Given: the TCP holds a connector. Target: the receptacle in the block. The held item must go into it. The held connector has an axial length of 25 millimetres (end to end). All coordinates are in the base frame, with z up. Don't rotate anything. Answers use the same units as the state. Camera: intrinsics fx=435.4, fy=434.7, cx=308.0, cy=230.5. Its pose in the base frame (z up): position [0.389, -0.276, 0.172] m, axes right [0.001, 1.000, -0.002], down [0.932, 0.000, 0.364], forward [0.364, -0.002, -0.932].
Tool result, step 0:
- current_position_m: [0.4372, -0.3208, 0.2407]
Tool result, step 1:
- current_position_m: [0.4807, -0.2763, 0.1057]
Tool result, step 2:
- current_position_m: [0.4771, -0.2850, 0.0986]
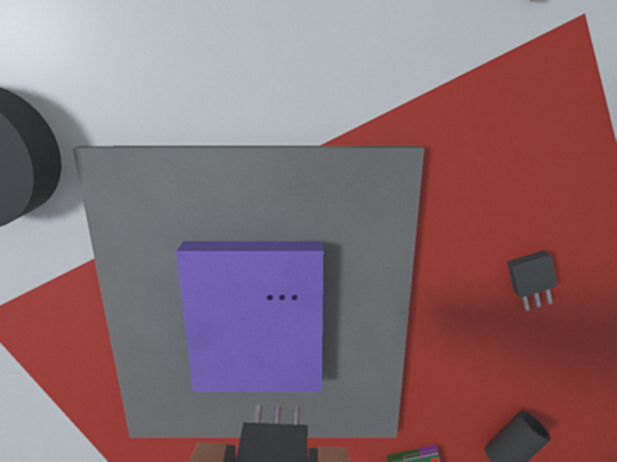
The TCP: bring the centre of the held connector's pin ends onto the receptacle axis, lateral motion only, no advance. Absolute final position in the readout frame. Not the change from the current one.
[0.4793, -0.2874, 0.0986]
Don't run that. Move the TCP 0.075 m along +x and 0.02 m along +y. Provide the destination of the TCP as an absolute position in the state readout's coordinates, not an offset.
[0.5521, -0.2650, 0.0986]
